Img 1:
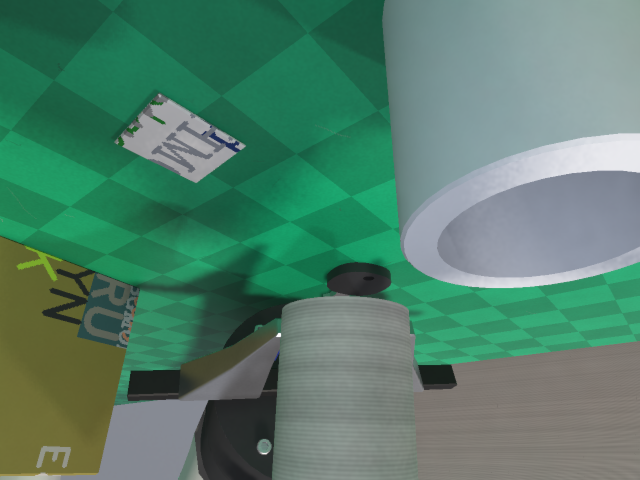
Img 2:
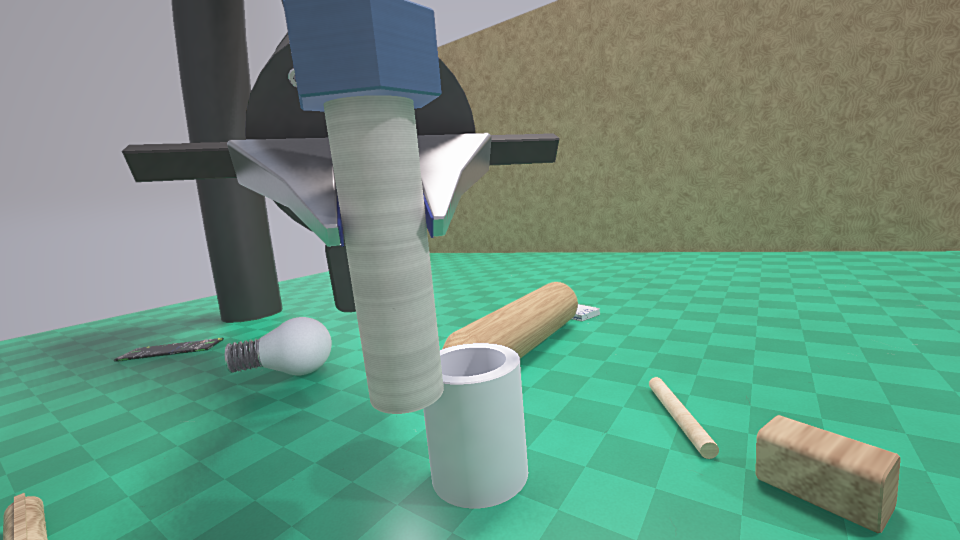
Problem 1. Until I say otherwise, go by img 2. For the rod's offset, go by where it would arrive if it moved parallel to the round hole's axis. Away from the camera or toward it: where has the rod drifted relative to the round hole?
Toward it

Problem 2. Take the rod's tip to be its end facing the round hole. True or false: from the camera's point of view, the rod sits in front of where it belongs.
True

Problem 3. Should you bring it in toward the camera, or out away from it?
Out away from it

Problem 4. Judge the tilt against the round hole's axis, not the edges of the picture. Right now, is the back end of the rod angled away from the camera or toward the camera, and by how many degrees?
Toward the camera, 5 degrees

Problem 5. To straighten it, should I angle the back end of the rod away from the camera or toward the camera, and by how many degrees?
Away from the camera, 5 degrees

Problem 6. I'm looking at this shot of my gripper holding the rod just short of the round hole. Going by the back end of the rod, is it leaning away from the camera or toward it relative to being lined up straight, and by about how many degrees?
Toward the camera, 5°

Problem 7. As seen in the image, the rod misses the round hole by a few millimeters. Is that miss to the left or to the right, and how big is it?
To the left, 18.5 mm

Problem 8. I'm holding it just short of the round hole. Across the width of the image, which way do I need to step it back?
To the right.
